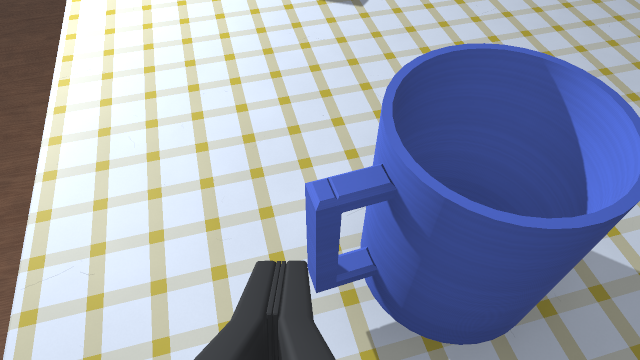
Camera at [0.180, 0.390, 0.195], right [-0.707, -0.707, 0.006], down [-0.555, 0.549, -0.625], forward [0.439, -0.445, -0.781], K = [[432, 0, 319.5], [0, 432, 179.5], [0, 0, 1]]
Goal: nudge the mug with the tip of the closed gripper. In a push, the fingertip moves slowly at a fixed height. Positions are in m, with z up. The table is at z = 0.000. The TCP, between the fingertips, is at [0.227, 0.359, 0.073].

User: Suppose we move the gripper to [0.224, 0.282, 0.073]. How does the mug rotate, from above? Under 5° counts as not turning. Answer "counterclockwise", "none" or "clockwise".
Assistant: clockwise
